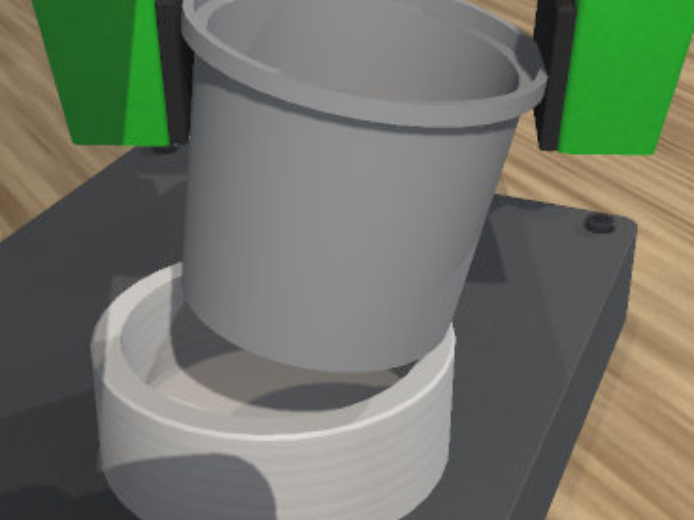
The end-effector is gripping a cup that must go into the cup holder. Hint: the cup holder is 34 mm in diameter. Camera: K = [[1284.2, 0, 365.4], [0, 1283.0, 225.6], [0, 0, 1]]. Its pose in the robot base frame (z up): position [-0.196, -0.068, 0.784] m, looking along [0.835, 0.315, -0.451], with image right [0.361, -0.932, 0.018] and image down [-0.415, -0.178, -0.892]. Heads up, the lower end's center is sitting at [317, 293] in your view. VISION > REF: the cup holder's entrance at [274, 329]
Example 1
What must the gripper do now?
Tilt the cup's back end 9° to the left, pivoting on its lower end. Shift the cup 0.47 cm to the left and 0.47 cm away from the viewer. Then slide it straight in.
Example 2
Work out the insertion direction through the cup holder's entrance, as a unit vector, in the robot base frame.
[0.00, 0.00, -1.00]
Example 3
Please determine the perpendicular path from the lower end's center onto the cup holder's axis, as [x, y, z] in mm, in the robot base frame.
[2.4, 6.2, 0.0]
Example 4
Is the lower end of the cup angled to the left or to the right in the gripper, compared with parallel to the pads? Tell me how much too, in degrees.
Left, 9°
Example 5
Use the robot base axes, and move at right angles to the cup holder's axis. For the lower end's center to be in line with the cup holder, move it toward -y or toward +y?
+y
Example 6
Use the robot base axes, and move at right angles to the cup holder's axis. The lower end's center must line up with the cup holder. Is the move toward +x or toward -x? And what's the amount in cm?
+x, 0.24 cm
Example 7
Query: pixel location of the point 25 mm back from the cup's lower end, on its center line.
[359, 75]
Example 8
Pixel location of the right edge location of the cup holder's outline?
[425, 327]
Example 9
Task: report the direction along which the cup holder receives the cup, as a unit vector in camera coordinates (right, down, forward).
[-0.02, 0.89, 0.45]
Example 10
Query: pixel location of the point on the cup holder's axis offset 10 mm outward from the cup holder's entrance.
[273, 250]
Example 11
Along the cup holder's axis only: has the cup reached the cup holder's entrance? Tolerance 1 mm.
No
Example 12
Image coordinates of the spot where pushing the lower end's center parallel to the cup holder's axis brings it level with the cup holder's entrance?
[317, 351]
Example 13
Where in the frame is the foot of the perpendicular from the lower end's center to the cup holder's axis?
[273, 271]
